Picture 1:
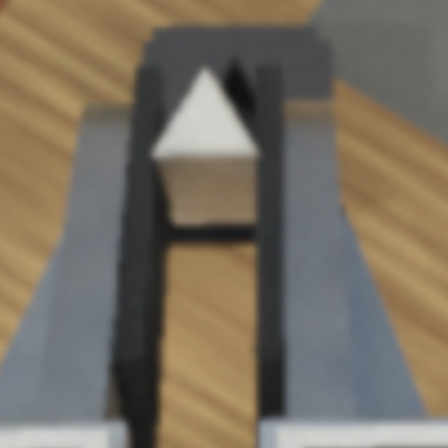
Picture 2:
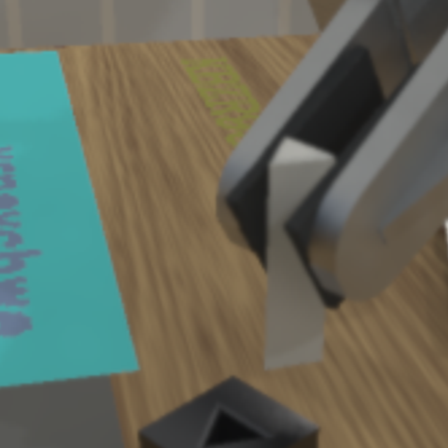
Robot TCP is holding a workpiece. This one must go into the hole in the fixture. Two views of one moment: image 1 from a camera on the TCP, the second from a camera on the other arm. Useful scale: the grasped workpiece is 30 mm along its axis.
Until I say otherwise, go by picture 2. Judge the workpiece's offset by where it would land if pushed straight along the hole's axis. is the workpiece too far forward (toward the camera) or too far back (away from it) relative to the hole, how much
too far back, 6 mm
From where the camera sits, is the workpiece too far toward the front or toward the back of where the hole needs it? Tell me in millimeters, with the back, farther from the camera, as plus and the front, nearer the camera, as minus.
+6 mm
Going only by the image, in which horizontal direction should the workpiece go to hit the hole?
Leftward
